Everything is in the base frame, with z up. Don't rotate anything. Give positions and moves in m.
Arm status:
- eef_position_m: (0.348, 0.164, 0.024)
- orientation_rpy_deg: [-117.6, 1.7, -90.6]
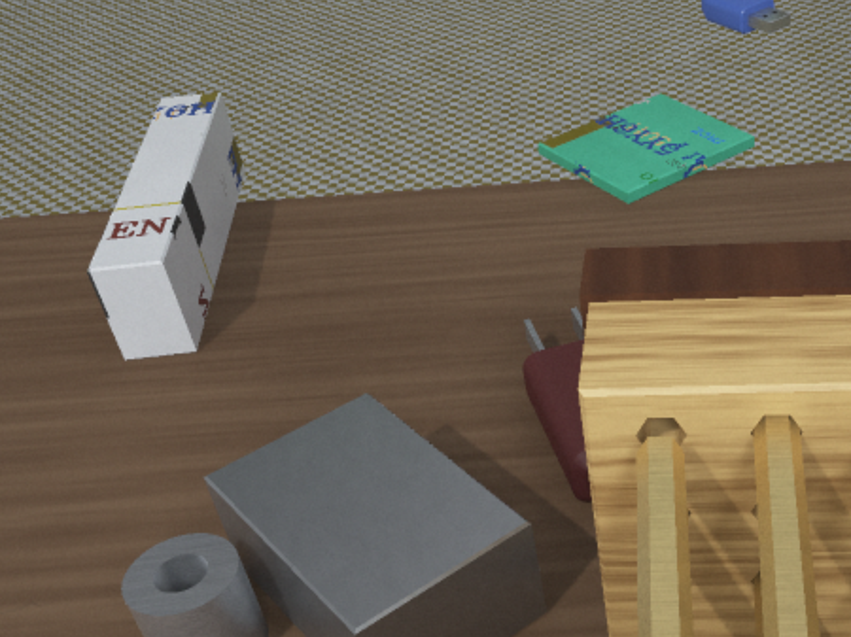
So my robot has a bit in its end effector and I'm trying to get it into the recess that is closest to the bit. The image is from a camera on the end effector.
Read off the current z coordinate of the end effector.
0.024
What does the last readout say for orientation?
[-117.6, 1.7, -90.6]
